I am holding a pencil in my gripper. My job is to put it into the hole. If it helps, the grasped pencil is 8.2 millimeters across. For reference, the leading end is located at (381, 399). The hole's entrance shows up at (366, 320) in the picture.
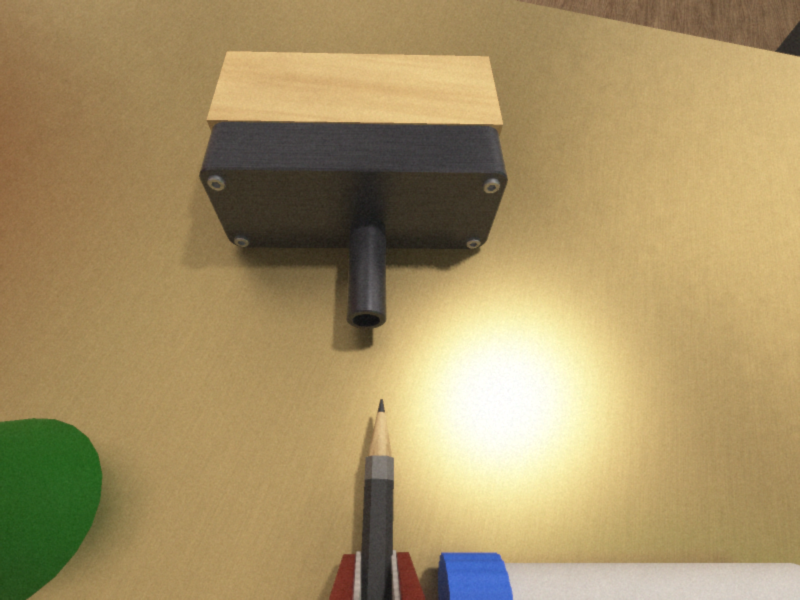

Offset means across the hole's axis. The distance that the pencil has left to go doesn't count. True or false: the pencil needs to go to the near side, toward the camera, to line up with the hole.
True
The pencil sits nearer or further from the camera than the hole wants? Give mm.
Further, 3.6 mm.
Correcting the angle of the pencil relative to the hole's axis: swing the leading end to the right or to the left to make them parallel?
Left
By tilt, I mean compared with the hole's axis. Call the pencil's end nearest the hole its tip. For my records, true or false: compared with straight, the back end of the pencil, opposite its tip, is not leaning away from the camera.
False
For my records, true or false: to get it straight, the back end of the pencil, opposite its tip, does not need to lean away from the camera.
True
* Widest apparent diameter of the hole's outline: 28 px
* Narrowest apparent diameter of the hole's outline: 13 px
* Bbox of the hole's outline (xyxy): [352, 314, 380, 326]
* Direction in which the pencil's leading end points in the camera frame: [0.02, -0.88, 0.47]
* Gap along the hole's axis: 24.9 mm
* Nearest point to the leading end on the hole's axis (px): (365, 395)
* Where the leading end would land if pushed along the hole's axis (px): (381, 325)
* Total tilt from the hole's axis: 2.7°
